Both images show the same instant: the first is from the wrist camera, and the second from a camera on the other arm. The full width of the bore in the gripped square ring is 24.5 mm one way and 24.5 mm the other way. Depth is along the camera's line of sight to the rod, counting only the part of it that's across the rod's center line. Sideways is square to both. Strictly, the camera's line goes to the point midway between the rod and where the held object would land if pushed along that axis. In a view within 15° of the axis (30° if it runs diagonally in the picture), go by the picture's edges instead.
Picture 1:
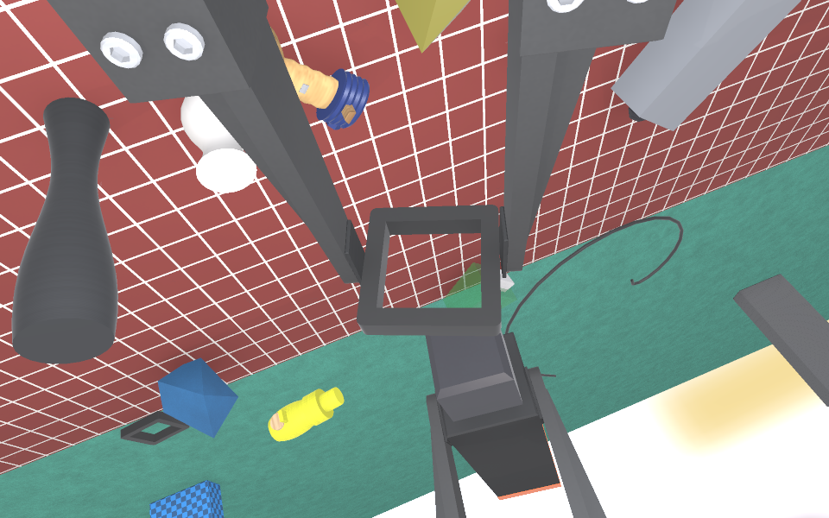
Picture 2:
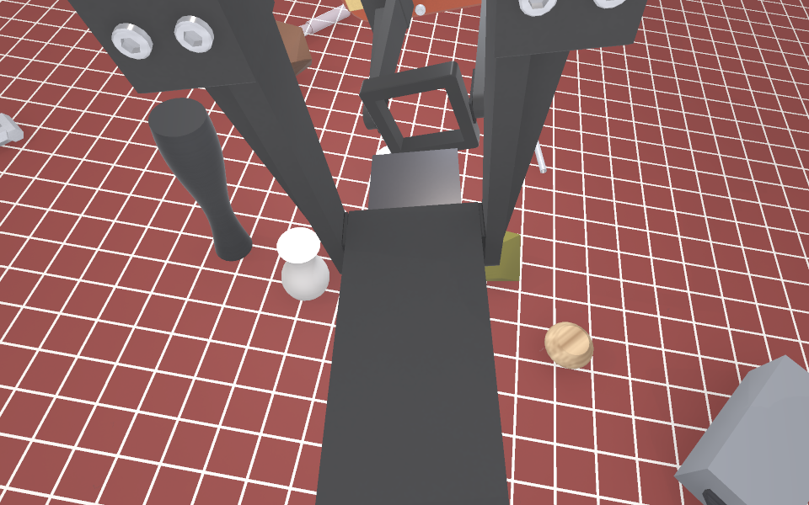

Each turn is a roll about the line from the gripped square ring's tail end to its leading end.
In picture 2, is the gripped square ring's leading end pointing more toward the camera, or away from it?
toward

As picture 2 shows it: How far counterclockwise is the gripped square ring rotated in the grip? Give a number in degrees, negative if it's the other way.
4

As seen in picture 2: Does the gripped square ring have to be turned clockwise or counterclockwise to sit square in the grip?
clockwise

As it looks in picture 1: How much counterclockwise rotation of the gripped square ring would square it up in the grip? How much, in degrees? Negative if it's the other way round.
4

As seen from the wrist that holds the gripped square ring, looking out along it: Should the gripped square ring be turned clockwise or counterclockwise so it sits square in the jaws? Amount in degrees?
4° counterclockwise
